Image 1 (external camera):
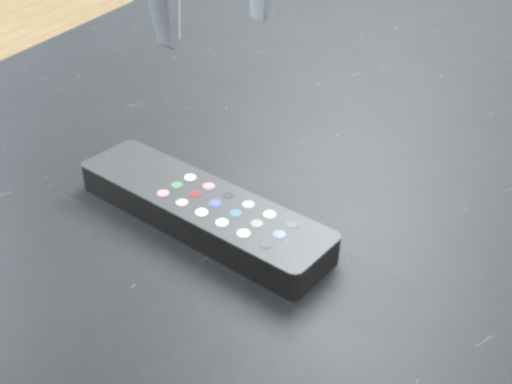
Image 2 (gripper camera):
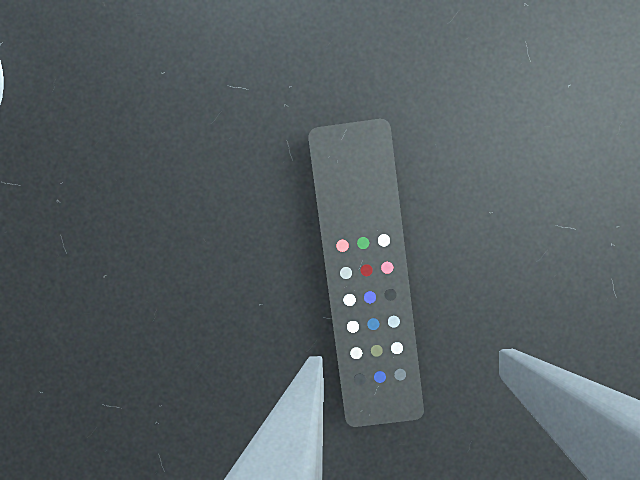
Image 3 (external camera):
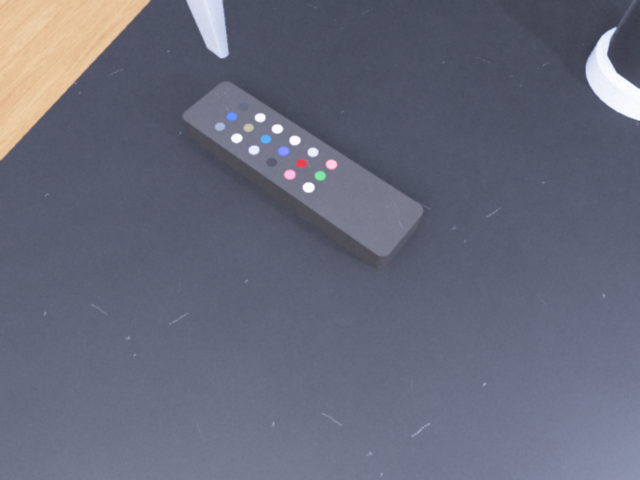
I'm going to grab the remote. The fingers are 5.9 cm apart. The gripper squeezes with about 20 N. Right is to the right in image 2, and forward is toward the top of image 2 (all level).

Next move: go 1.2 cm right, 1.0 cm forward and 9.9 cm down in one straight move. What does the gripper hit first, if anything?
Nothing
